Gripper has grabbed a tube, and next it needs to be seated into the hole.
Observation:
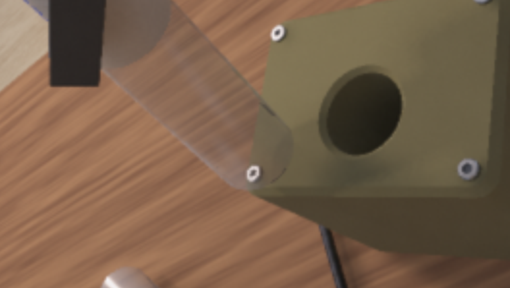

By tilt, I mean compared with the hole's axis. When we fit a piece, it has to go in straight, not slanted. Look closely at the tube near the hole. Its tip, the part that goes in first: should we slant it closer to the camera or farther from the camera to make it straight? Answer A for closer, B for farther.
A

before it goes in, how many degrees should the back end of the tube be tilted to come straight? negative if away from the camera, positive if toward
-11°

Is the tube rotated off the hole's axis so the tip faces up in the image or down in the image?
down

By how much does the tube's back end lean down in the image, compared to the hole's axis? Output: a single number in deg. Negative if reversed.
-12

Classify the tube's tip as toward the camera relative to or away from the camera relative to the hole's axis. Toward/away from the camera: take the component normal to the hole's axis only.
away

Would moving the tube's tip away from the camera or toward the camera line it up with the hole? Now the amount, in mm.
toward, 13.3 mm

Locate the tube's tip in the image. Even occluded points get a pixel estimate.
[255, 152]

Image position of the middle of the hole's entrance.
[359, 111]

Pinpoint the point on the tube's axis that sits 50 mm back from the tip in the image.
[160, 57]

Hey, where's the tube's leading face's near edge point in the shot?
[283, 170]

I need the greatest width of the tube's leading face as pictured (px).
75 px

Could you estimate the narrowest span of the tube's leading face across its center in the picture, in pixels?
62 px

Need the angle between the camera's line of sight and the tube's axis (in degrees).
36°

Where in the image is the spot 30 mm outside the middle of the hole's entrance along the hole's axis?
[281, 67]

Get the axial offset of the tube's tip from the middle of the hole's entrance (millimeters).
11.8 mm

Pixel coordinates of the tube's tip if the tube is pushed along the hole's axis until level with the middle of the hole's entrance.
[285, 167]

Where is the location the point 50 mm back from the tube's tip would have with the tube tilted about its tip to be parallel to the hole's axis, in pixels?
[111, 83]
